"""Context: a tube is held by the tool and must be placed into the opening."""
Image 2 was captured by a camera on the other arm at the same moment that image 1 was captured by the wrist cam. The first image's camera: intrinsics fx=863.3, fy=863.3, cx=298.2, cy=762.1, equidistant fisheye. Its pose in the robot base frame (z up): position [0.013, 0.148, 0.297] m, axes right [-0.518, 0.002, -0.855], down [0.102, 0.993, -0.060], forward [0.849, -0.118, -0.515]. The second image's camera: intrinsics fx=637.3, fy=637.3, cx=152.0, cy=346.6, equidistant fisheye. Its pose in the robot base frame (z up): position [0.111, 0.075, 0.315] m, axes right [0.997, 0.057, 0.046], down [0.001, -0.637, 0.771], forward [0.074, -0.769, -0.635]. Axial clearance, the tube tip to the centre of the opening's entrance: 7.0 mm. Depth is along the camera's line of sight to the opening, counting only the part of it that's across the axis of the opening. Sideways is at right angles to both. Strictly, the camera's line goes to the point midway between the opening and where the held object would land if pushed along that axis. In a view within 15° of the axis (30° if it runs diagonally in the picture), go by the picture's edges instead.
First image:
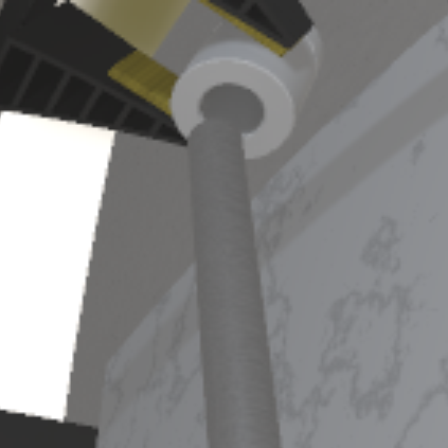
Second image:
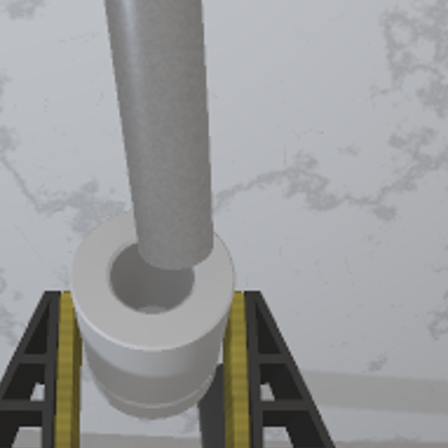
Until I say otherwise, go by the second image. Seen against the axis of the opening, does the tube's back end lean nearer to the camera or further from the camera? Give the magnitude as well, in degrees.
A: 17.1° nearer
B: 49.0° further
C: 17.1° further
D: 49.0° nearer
C

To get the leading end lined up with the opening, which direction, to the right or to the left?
Left

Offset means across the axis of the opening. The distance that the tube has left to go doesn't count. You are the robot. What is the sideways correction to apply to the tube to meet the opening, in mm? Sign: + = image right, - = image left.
-3 mm

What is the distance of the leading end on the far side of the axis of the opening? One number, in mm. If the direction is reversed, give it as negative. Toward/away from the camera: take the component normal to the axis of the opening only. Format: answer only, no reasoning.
0

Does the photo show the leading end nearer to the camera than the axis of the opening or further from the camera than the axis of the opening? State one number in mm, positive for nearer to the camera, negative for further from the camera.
0

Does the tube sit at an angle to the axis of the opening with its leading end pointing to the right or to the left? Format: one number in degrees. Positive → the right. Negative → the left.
5.8

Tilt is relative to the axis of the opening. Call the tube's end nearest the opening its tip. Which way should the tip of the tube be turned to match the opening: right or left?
Left
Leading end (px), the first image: (214, 140)
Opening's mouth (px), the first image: (231, 111)
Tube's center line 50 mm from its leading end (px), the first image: (232, 324)
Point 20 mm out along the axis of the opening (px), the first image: (203, 163)
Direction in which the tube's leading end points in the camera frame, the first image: [-0.11, -0.97, 0.22]
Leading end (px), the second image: (175, 244)
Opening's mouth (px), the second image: (152, 272)
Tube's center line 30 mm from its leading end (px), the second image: (156, 33)
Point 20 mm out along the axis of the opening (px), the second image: (152, 186)
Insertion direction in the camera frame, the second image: [0.00, 0.41, 0.91]
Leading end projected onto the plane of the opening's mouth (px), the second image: (174, 271)
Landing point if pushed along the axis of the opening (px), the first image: (224, 123)
